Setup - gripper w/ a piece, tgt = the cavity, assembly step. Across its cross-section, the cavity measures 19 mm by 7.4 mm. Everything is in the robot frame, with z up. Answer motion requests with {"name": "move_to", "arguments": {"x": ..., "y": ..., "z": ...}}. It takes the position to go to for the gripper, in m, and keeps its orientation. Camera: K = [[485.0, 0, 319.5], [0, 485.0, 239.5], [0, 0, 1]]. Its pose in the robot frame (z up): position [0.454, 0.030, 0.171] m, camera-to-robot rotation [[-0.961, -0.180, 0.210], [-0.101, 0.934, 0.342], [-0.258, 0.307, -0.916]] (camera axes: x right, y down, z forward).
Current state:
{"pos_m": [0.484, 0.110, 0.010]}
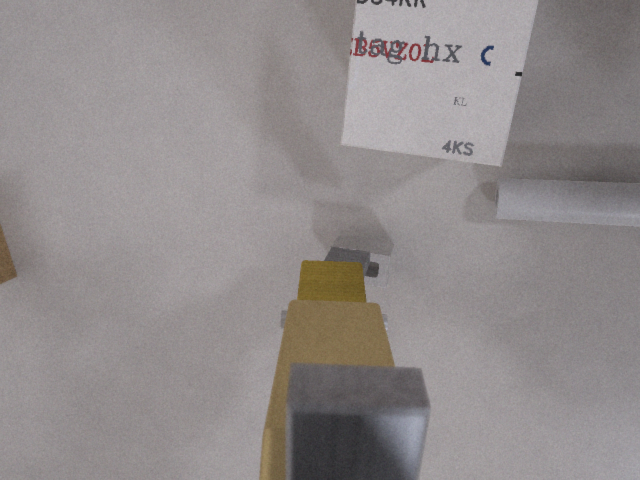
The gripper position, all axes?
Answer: [0.484, 0.110, 0.010]
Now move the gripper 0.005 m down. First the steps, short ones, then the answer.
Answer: Now at [0.484, 0.110, 0.010]
Move by [0.000, 0.000, -0.005]
x: 0.484 + 0.000 = 0.484
y: 0.110 + 0.000 = 0.110
z: 0.010 - 0.005 = 0.005
So: {"name": "move_to", "arguments": {"x": 0.484, "y": 0.110, "z": 0.005}}
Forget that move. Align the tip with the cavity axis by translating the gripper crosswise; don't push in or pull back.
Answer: {"name": "move_to", "arguments": {"x": 0.481, "y": 0.119, "z": 0.010}}
